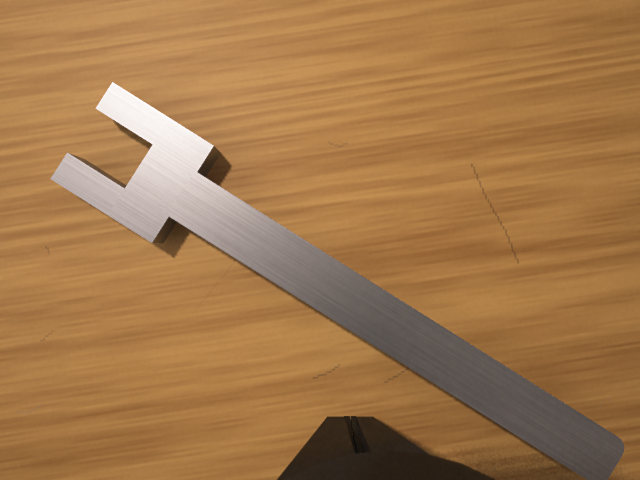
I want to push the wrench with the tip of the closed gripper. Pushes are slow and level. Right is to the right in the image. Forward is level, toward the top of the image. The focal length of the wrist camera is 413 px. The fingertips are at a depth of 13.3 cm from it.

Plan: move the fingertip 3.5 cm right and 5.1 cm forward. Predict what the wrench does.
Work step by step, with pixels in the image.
The push goes from (349, 425) to (458, 267).
In the image, it goes mostly up.
The center of mass is at (322, 280).
The push's line passes right of the center of mass.
Pushing up, right of the center of mass, turns it counterclockwise.
Answer: It slides, and turns counterclockwise by about 25° (seen from above).
